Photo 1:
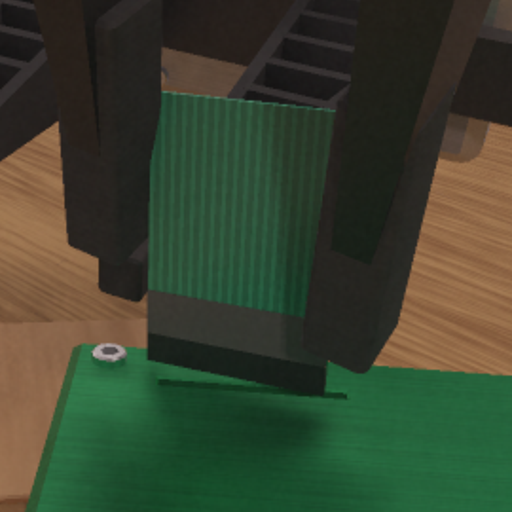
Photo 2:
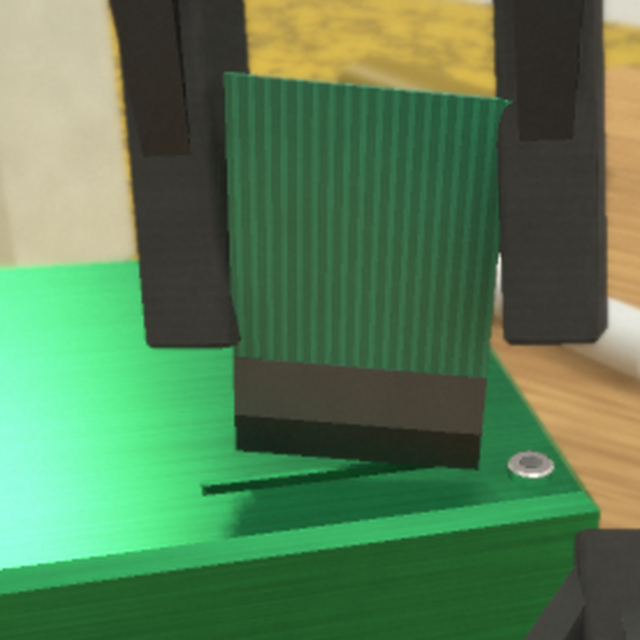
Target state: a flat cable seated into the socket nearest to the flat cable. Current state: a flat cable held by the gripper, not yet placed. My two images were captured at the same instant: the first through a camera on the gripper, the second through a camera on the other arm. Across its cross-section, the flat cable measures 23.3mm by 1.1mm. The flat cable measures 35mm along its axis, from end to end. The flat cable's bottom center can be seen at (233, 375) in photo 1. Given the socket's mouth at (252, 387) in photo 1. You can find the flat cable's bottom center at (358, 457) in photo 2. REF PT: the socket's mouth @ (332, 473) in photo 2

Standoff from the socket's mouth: 1.5 mm
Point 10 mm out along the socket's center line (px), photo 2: (330, 382)
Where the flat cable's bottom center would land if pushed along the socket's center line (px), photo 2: (358, 470)
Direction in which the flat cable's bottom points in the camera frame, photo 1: [-0.01, 0.92, 0.40]
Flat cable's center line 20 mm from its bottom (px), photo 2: (364, 264)

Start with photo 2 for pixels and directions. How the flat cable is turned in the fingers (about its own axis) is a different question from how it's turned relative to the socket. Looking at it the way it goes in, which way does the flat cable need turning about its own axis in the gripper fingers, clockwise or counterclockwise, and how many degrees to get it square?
8° clockwise

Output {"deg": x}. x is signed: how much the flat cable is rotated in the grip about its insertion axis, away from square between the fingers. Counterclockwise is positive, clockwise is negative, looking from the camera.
{"deg": 8}
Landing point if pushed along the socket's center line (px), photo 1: (232, 385)
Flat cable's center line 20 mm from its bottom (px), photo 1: (241, 228)

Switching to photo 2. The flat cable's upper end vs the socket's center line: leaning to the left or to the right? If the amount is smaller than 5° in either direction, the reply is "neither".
neither

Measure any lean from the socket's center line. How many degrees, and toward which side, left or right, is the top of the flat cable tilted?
2 degrees, right

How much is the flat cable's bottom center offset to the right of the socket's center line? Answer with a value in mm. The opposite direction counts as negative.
2.5
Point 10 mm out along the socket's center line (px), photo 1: (259, 317)

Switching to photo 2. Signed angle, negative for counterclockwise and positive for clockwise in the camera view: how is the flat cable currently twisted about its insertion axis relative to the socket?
18°

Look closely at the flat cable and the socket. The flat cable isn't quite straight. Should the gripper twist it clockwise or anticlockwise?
anticlockwise
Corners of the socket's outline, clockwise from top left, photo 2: (203, 483), (449, 454), (454, 463), (205, 493)

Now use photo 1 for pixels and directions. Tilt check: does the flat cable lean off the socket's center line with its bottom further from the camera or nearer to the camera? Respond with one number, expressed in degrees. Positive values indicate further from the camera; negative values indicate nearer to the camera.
0
